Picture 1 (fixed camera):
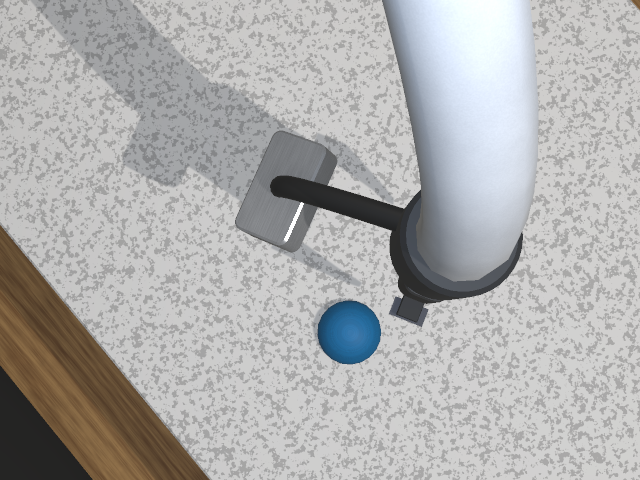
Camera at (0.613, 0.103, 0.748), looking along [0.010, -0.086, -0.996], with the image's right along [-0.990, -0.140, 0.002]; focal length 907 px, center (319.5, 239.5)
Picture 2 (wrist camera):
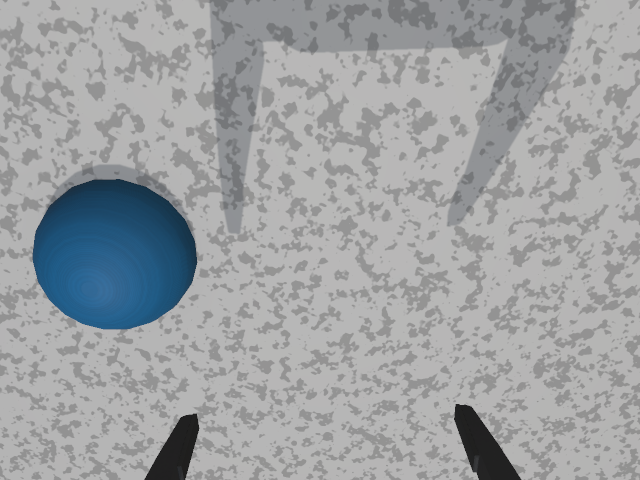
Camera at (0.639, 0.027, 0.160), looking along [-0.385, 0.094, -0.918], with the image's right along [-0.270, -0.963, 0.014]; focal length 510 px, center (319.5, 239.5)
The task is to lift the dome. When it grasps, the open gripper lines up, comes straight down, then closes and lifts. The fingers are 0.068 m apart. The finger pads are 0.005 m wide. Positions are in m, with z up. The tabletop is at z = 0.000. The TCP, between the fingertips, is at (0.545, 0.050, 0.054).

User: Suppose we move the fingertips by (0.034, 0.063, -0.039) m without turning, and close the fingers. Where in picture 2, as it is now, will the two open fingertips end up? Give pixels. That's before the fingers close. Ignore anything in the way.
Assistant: (2, 296) and (213, 288)

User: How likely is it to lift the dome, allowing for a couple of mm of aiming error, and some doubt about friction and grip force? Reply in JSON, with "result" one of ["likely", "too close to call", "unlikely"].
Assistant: {"result": "too close to call"}
